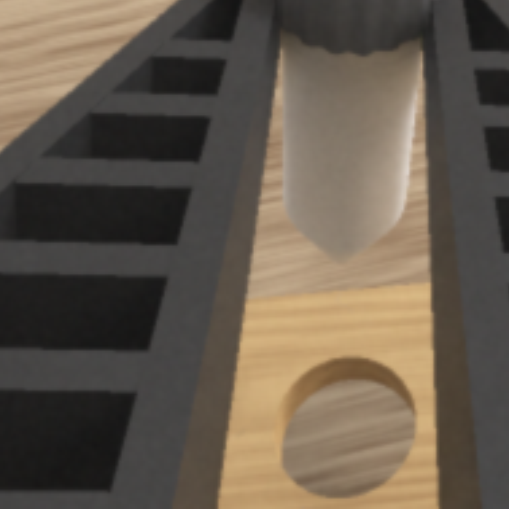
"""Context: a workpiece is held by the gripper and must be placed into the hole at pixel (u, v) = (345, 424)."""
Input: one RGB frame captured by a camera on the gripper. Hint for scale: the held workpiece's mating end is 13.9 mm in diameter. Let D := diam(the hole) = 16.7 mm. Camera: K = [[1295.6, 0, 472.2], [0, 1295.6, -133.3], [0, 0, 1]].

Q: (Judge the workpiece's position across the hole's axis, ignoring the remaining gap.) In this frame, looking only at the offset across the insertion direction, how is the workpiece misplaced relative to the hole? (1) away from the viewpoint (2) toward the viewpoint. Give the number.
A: 1
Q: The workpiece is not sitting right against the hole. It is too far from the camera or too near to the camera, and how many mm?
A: Too far from the camera, by 15.0 mm.
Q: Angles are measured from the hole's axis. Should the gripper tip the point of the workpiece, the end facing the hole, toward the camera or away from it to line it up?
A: Toward the camera
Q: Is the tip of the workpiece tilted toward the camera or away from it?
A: away
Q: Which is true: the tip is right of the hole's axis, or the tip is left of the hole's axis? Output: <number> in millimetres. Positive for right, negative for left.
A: 3.9
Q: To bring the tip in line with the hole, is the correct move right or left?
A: left
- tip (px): [341, 251]
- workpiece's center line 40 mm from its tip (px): [352, 36]
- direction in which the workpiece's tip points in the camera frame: [-0.10, 0.73, 0.68]
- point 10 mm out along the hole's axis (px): [335, 385]
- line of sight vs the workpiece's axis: 30°
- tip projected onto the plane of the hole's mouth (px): [352, 302]
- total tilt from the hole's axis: 8°
